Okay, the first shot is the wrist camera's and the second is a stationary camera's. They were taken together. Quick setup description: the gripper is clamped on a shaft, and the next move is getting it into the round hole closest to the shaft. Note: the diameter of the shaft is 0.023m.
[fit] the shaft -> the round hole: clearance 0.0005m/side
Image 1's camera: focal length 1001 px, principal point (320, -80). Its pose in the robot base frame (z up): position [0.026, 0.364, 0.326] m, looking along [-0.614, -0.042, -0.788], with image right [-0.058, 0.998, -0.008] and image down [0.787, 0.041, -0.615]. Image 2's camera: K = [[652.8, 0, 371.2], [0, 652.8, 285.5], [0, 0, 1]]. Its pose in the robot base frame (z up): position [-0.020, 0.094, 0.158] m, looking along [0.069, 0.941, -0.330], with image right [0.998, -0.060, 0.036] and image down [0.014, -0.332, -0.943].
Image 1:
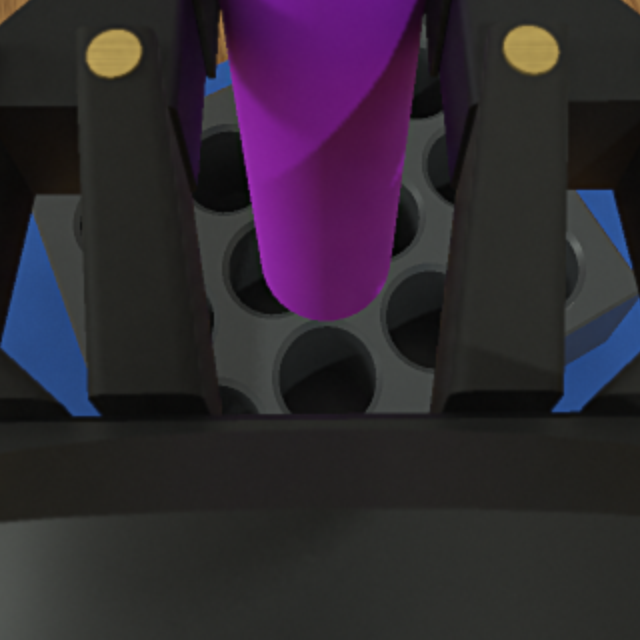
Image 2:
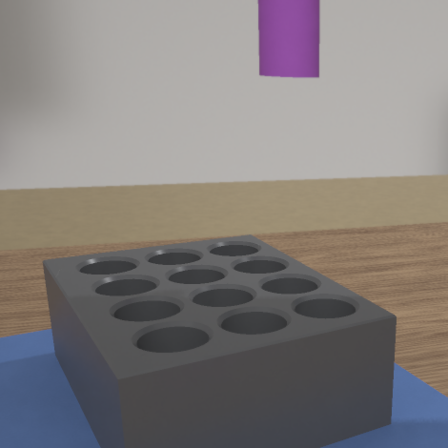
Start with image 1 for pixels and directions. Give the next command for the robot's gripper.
It's lined up and straight, so push it straight in.
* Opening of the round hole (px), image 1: (327, 375)
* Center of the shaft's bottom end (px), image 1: (325, 254)
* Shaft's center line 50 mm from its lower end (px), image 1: (324, 126)
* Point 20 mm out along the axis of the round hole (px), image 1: (327, 352)
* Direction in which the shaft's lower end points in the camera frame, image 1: [0.01, 0.61, 0.79]
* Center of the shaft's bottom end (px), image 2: (289, 76)
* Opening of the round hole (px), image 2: (289, 283)
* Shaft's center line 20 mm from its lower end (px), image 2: (289, 20)
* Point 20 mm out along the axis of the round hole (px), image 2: (289, 238)
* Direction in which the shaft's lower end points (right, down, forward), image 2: [-0.04, 0.94, 0.33]
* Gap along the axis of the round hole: 84.8 mm
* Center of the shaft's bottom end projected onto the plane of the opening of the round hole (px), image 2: (290, 283)
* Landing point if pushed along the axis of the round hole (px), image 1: (326, 376)
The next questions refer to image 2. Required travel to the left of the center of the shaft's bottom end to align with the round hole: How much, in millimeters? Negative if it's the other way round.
+0.3
